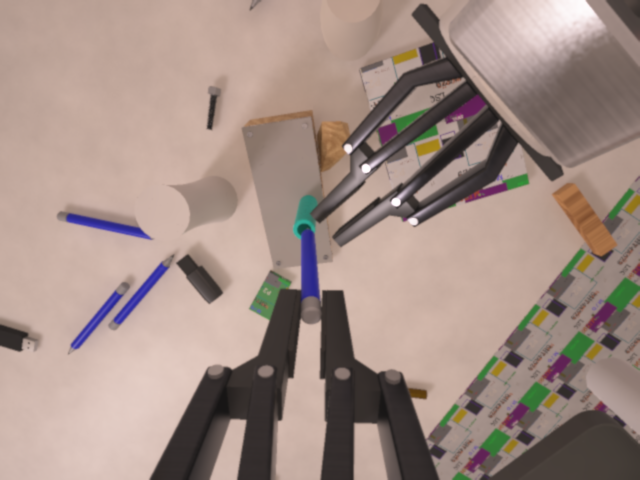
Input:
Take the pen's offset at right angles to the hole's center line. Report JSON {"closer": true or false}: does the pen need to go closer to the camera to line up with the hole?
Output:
{"closer": false}
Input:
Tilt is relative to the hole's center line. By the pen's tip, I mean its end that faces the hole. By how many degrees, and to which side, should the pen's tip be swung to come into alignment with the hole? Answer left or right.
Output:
4 degrees, right
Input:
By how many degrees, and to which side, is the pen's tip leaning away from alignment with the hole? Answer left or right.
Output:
4 degrees, left
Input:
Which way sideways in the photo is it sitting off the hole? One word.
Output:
right
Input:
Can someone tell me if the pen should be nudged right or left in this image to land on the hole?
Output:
It should be nudged left.
